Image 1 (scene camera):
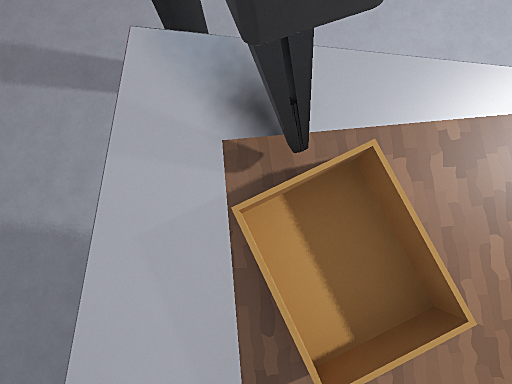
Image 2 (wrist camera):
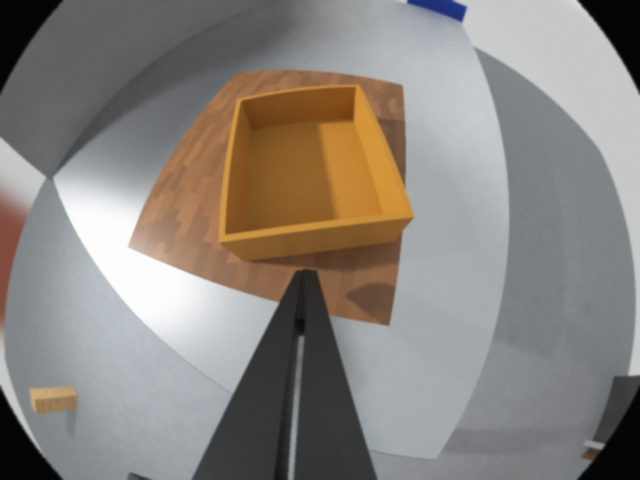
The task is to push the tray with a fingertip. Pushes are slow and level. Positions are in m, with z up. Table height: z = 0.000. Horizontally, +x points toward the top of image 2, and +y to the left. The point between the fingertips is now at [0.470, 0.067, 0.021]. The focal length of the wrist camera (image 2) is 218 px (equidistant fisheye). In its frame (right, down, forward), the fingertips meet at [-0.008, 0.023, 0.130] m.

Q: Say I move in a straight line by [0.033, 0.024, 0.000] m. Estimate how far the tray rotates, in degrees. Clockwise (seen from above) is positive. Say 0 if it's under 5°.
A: 9
